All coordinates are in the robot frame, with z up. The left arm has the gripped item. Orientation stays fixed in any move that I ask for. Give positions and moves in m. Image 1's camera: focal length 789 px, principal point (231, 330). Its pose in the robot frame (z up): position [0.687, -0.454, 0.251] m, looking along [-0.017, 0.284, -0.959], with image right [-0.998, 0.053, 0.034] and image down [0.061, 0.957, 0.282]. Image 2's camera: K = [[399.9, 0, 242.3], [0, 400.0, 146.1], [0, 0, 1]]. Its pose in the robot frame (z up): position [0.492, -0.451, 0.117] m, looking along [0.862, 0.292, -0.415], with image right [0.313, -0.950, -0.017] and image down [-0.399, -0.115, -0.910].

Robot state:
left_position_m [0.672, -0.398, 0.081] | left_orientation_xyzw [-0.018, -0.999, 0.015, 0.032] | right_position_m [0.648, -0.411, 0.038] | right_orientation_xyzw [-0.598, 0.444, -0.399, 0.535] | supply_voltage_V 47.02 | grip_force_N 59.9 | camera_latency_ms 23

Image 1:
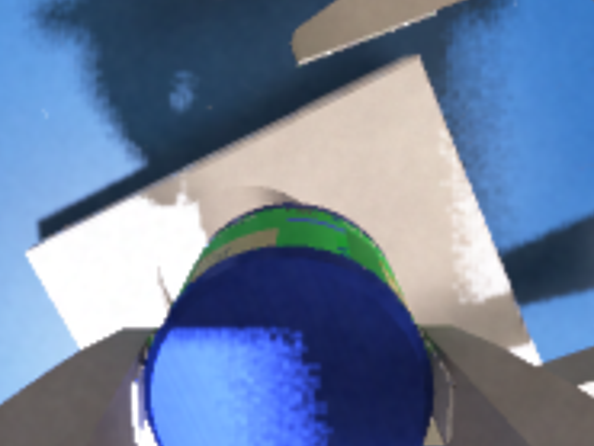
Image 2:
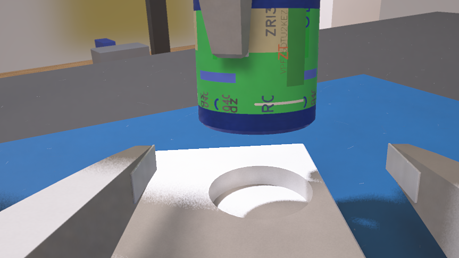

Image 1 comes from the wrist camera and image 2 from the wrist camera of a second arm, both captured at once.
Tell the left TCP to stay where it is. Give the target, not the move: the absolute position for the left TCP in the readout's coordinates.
[0.672, -0.398, 0.081]
